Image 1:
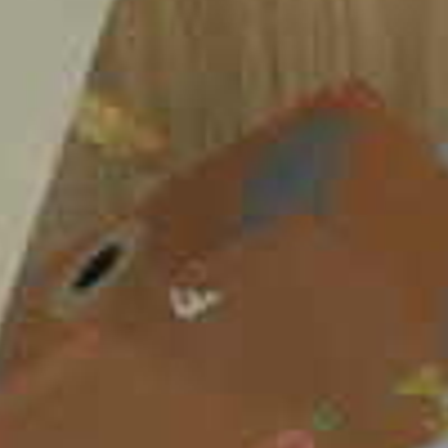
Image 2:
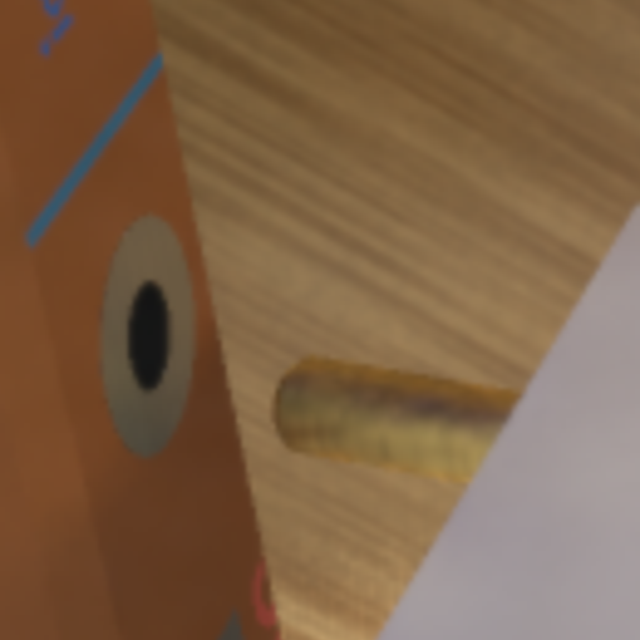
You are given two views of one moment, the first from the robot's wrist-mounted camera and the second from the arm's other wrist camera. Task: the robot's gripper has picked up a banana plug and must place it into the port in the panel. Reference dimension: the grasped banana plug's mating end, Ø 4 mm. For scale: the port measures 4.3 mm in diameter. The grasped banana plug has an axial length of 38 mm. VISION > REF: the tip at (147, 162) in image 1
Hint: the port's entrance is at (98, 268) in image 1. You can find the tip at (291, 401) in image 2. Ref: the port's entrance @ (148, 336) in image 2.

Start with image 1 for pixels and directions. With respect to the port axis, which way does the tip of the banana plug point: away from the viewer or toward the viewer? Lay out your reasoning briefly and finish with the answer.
If it were straight, the banana plug would be seen about 70° from end-on
It's seen about 59° from end-on
Its back end leans 70 - 59 = 11° toward the viewer, so its tip points away from the viewer
So: away

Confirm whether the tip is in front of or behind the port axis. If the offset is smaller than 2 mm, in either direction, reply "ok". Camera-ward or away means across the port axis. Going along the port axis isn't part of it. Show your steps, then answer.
Image 1: tip at (147, 162), port at (98, 268)
Image 2: tip at (291, 401), port at (148, 336)
Let g be the gap along the axis, d the offset away from image 1's camera, and s the offset downward in image 1
s ≈ -7.7 mm
In image 1 it looks 2.9 mm out along the axis: 0.94 g + 0.35 d + 0.01 s = 2.9
In image 2 it looks 2.5 mm across the axis (down is positive): -0.93 d - 0.38 s = 2.5
Solving: g = 3.0 mm, d = 0.5 mm
So: ok

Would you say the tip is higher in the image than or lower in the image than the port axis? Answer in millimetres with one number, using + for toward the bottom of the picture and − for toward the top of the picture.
-7.7
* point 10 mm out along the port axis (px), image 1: (7, 180)
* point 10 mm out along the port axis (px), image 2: (404, 342)
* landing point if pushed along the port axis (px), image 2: (216, 399)
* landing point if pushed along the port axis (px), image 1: (174, 189)

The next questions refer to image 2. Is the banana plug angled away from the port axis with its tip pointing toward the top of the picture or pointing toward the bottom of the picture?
up

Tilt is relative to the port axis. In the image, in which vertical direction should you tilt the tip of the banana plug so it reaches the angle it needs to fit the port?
Down

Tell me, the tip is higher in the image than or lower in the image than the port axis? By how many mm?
lower, 2.5 mm
